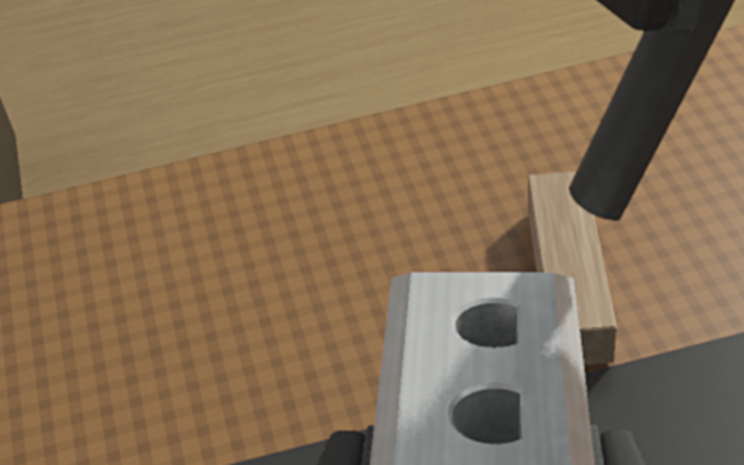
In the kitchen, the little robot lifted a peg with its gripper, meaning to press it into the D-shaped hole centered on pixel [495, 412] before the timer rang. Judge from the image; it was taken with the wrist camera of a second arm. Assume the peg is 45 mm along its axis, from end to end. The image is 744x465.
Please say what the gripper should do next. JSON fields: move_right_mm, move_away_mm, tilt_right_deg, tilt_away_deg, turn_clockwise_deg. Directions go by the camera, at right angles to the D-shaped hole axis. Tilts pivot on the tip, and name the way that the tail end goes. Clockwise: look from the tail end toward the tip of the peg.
{"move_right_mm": -9.4, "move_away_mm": -28.8, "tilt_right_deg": -20, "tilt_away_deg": 4, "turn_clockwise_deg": 1}

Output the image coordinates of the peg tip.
[600, 199]

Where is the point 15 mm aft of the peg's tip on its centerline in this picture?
[658, 82]

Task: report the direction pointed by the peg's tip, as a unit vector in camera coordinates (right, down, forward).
[-0.33, 0.74, 0.58]

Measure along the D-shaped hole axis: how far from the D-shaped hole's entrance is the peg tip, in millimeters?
5.6 mm

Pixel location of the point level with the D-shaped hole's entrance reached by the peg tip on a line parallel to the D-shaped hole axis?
[597, 243]

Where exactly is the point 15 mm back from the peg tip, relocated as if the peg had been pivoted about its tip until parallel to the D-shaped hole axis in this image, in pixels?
[607, 68]
